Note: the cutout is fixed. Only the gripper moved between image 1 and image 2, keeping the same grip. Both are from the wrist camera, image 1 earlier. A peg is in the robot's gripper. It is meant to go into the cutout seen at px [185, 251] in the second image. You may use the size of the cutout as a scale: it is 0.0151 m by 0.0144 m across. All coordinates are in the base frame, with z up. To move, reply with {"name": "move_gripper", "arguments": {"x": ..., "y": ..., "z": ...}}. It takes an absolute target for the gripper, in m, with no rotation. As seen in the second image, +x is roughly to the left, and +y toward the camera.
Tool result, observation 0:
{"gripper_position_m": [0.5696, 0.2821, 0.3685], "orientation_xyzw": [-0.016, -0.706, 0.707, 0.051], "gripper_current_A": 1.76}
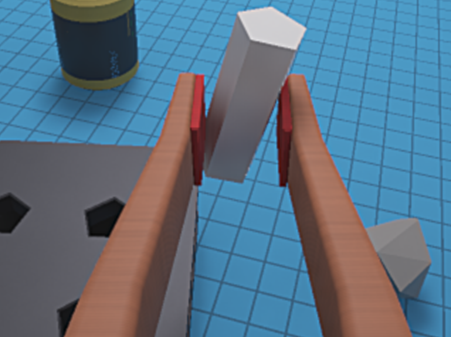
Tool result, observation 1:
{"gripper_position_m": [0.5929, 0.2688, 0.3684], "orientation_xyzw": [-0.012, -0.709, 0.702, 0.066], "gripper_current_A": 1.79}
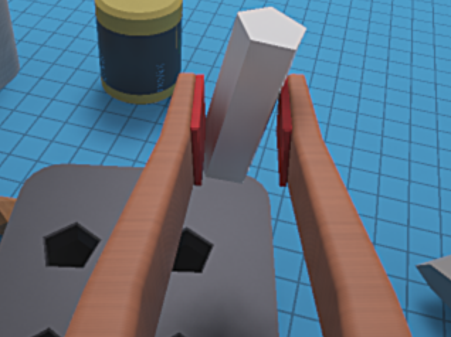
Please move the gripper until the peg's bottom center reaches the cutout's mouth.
{"name": "move_gripper", "arguments": {"x": 0.6017, "y": 0.2685, "z": 0.3322}}
